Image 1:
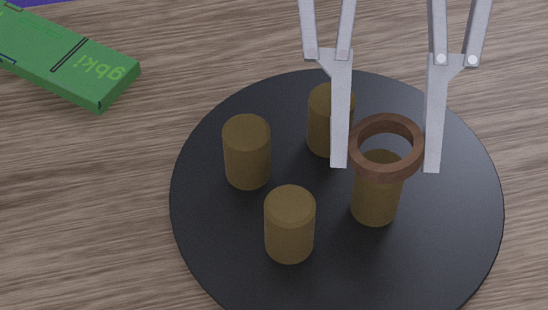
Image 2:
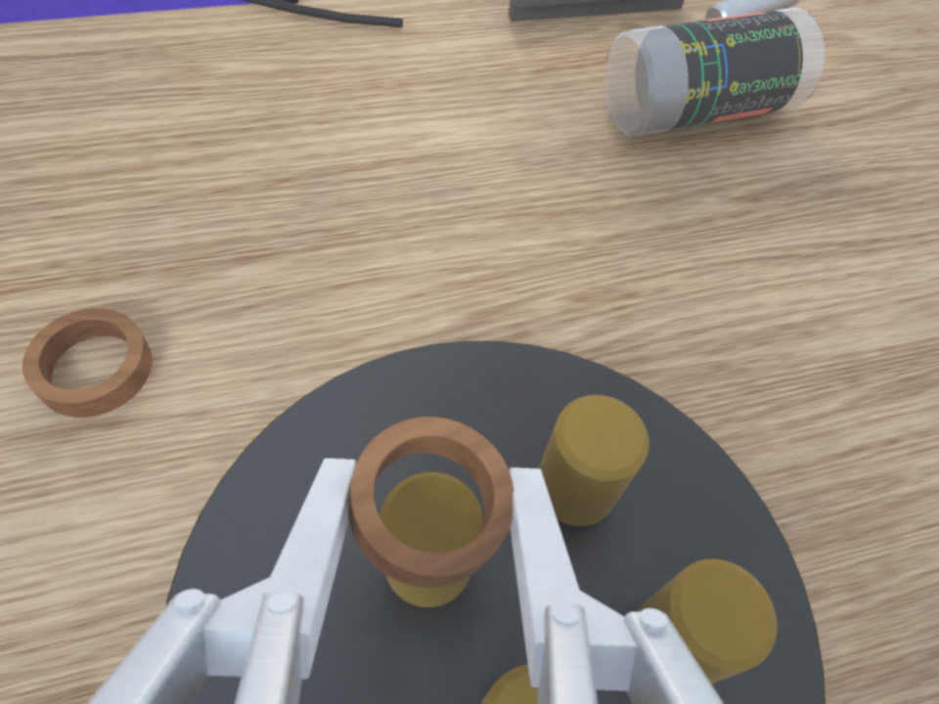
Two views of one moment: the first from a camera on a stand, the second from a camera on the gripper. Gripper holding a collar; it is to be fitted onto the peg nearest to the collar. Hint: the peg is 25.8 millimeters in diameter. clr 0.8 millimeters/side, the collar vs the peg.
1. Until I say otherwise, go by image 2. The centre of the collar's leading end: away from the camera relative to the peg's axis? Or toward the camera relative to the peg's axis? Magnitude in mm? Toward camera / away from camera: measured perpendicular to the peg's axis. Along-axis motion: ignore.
toward, 0.7 mm
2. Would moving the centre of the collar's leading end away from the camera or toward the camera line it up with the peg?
away
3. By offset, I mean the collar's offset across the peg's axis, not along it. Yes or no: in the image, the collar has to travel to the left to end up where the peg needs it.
No
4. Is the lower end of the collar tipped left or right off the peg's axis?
left
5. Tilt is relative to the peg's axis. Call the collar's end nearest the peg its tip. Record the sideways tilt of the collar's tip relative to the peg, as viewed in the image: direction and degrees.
Left, 8.4°
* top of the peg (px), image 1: [381, 166]
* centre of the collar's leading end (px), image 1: [385, 154]
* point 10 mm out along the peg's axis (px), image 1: [383, 154]
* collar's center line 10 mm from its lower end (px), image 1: [385, 141]
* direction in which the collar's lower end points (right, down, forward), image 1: [0.15, 0.61, 0.78]
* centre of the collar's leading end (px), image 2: [427, 506]
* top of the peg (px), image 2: [431, 517]
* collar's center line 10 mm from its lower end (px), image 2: [434, 491]
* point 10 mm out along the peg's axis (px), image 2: [432, 503]
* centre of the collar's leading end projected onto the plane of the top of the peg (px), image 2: [426, 520]
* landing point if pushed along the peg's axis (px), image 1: [383, 165]
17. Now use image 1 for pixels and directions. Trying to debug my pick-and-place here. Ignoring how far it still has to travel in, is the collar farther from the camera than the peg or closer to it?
Farther
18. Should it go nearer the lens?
Yes
